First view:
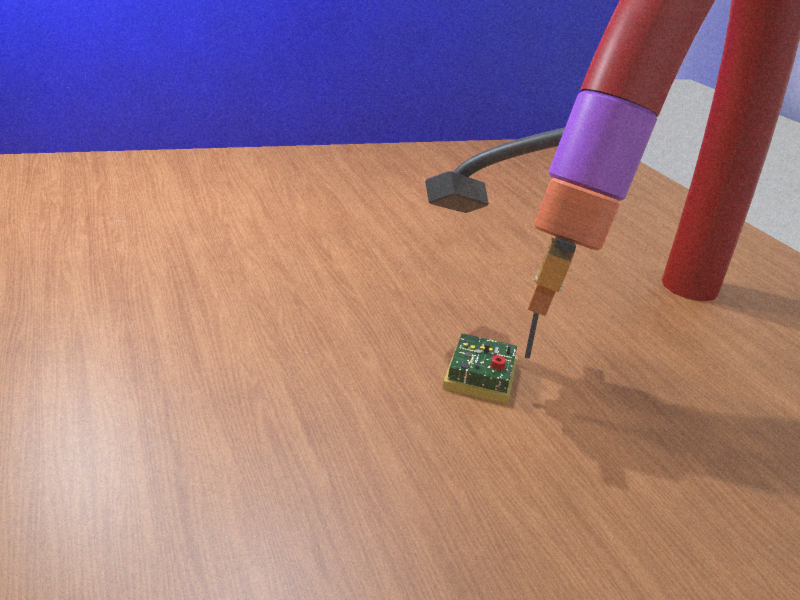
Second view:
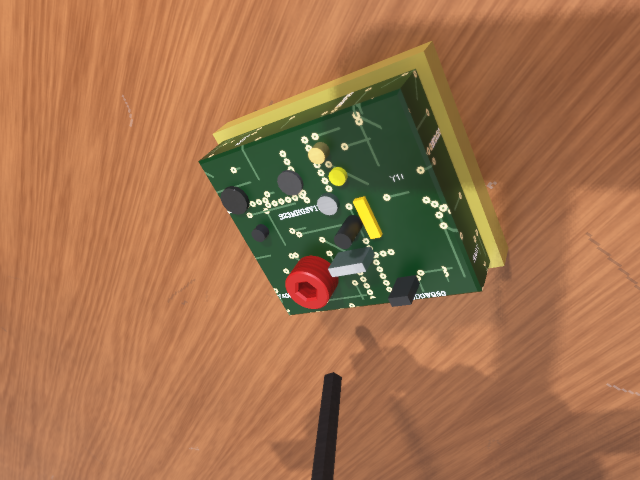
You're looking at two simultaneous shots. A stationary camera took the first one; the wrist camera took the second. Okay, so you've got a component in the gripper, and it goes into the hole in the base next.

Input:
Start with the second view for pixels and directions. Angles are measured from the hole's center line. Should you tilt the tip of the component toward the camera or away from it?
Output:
toward
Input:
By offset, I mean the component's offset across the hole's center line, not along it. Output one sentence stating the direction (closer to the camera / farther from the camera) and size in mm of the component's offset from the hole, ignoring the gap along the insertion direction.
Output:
The component is 15.8 mm farther from the camera.
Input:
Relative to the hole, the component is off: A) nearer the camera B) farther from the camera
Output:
B
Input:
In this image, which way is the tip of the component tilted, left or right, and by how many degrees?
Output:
Left, 12.2 degrees
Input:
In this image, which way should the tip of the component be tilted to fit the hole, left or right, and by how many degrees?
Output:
Right, 12.2 degrees
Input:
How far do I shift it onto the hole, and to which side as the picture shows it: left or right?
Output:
17.3 mm to the left
